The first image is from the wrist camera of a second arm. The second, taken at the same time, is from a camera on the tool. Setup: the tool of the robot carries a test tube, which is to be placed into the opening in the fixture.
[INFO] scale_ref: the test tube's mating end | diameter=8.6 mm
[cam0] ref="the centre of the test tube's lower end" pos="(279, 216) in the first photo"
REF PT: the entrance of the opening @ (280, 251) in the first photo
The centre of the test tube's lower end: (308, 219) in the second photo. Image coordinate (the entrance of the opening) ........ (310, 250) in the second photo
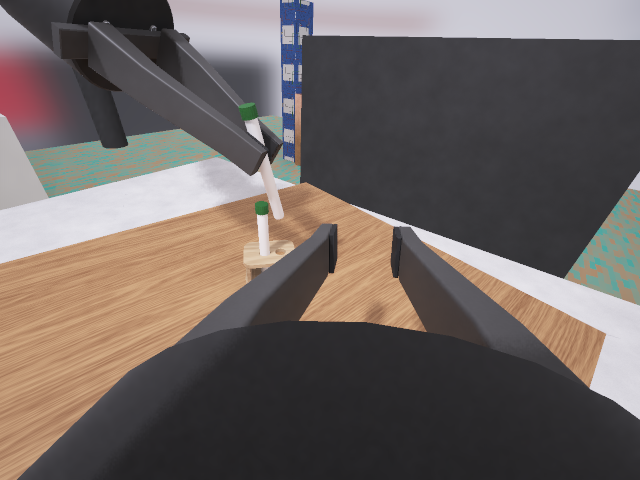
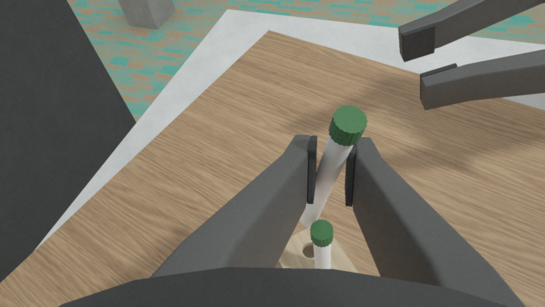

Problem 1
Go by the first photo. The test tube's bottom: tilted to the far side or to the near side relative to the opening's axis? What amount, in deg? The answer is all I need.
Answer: 6 deg to the far side
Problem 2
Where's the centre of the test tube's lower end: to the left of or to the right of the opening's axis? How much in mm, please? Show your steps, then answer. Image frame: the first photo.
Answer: Bottom at (279, 216), opening at (280, 251)
Gap along the axis ≈ 36.2 mm
Pushed straight in, it lands at (280, 251)
Its miss has a component of 0.1 px left
Scale that way ≈ 1.11 px/mm
Offset = 0.1 / 1.11 = 0.1 mm
Final answer: 0.1 mm left
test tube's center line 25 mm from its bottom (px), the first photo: (271, 190)
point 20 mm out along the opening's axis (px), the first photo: (279, 233)
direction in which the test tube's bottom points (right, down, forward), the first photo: [0.14, 0.74, 0.65]
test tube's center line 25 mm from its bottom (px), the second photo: (316, 199)
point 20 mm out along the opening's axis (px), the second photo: (309, 234)
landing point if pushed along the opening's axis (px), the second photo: (310, 250)
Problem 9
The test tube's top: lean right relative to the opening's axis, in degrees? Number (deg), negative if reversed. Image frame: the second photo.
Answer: 10
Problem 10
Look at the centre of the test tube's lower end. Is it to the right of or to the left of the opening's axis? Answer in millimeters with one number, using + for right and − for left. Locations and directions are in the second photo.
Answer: 0.1
